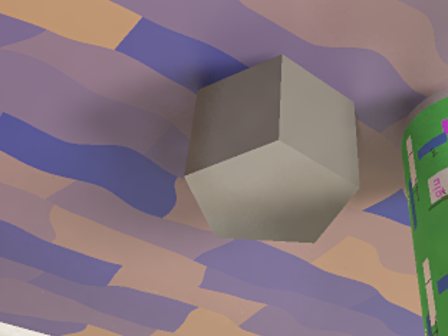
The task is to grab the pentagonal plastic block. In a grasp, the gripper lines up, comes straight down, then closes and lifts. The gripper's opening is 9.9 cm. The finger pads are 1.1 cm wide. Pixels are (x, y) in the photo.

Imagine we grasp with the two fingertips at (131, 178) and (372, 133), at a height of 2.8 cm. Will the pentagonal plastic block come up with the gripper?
Yes.
